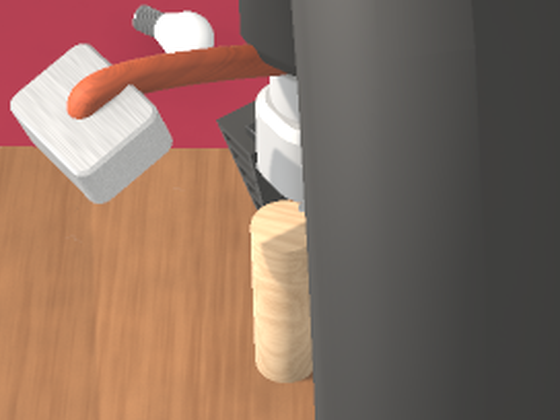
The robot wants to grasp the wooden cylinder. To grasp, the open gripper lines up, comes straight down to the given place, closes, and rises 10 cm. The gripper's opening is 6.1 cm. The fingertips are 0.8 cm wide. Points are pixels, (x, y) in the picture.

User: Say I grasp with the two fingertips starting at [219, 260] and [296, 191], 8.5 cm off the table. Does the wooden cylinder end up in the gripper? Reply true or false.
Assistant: false
